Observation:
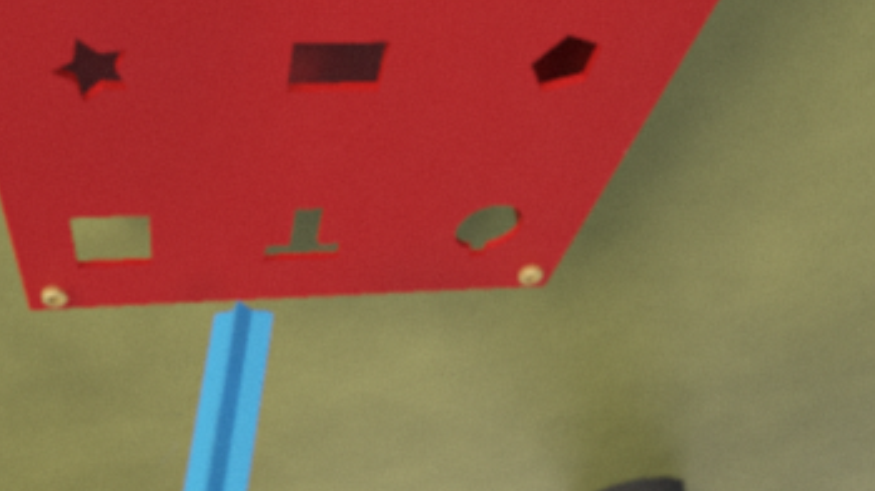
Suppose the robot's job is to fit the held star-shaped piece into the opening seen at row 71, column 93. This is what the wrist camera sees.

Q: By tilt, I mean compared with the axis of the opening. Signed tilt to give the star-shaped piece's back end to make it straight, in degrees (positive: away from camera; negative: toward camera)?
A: +2°
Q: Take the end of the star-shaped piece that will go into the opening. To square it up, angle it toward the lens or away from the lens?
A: Toward the lens
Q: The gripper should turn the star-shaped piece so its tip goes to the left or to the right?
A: So the tip goes to the left.
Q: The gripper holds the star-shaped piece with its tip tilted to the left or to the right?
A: The tip is tilted to the right.
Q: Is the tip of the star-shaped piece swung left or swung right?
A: It's swung right.
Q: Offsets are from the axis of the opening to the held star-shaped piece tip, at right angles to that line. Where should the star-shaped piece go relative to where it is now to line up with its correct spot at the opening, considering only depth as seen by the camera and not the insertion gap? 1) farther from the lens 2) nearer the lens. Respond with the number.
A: 2
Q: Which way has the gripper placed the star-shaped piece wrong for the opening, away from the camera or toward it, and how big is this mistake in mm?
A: Away from the camera, 18.8 mm.
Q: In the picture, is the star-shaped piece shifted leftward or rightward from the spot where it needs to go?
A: It's shifted rightward.
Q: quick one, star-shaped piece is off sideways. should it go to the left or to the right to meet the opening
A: to the left
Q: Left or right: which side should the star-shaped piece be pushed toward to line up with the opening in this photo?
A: left
